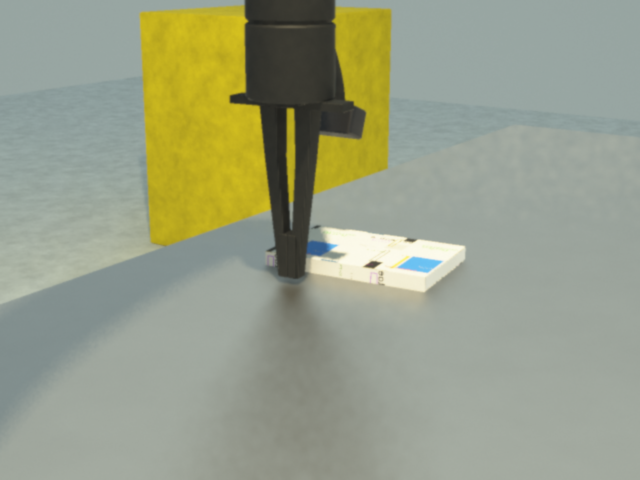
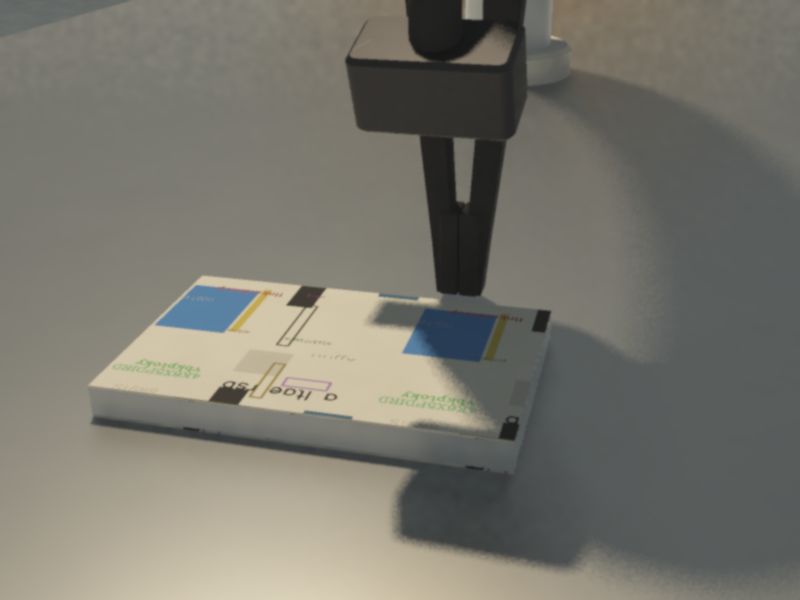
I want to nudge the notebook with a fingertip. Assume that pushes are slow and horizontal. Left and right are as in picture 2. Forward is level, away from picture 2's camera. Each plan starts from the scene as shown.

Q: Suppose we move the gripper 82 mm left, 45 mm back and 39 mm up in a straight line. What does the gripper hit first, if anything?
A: Nothing

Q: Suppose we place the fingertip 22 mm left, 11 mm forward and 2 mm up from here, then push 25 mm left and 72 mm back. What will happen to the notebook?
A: It slides along with almost no turn.

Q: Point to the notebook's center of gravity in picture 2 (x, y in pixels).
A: (335, 360)

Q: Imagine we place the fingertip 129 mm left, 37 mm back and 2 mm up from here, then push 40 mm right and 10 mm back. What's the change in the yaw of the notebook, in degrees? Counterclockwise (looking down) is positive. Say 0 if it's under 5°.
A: 0

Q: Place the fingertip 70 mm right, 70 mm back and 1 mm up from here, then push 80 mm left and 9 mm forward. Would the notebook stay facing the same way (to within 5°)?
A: Yes.

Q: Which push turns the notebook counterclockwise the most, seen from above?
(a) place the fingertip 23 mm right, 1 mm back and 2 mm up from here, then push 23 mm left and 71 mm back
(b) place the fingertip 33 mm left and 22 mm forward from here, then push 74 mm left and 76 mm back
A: (b)

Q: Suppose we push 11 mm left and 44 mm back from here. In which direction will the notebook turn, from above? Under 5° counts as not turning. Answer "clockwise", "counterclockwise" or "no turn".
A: clockwise

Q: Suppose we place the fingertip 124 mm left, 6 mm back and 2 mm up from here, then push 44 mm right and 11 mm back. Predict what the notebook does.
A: It slides, and turns clockwise by about 10° (seen from above).

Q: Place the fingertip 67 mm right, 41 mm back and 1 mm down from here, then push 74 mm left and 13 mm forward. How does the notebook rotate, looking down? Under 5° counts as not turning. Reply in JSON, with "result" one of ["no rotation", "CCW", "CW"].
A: {"result": "CCW"}

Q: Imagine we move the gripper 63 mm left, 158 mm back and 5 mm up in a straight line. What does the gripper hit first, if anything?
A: The notebook

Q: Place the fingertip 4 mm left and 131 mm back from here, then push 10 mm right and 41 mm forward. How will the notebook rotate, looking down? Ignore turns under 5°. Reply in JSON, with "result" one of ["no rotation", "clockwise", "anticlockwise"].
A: {"result": "anticlockwise"}

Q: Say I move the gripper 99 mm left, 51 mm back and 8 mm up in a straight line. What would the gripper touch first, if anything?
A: The notebook

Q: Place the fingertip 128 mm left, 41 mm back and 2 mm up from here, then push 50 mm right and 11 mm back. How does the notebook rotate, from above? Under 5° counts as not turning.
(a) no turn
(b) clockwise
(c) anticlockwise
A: a

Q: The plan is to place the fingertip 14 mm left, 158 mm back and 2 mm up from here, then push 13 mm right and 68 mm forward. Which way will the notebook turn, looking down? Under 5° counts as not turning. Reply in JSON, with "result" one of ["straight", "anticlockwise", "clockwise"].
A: {"result": "anticlockwise"}

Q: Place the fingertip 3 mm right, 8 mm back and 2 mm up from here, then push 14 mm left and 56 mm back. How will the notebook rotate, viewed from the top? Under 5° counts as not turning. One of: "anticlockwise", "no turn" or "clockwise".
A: clockwise
